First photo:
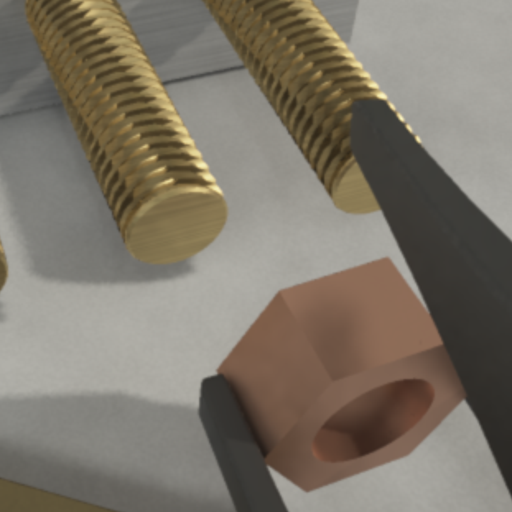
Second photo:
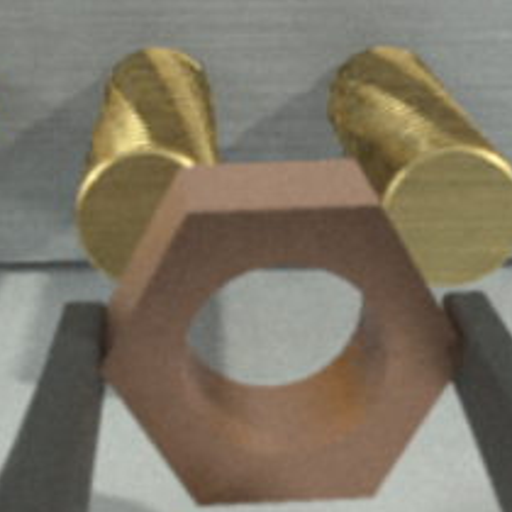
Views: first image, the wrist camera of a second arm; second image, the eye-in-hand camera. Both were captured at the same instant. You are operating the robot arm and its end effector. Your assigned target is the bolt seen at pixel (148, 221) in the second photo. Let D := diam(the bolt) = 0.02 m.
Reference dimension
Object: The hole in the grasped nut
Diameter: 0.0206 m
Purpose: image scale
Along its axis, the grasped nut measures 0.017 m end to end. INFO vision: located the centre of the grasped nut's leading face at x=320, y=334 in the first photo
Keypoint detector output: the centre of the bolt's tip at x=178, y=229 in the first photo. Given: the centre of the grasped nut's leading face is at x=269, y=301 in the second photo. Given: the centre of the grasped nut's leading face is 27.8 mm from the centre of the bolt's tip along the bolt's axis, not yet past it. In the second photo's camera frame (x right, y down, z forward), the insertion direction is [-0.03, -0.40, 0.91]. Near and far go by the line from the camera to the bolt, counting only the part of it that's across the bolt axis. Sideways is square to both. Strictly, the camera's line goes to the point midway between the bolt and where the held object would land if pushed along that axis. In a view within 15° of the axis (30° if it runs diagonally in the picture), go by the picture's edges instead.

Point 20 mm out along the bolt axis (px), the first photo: x=221, y=316
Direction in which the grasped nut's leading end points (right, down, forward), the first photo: [-0.35, -0.66, 0.66]

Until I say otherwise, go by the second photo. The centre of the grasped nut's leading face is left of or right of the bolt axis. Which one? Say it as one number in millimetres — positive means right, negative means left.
+14.1
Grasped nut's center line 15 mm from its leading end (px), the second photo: x=283, y=354
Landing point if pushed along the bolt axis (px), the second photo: x=256, y=225

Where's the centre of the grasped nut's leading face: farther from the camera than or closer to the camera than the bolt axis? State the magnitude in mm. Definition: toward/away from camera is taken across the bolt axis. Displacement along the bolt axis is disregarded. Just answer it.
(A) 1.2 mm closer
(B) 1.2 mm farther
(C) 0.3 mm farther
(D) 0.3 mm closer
B

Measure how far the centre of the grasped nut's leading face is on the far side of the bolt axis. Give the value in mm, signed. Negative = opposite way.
+1.2

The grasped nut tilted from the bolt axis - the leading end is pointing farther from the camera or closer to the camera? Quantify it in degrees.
0°
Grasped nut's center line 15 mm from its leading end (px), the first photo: x=367, y=410
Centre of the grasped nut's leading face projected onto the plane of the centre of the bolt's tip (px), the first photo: x=252, y=213
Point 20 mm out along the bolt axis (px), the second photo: x=144, y=273
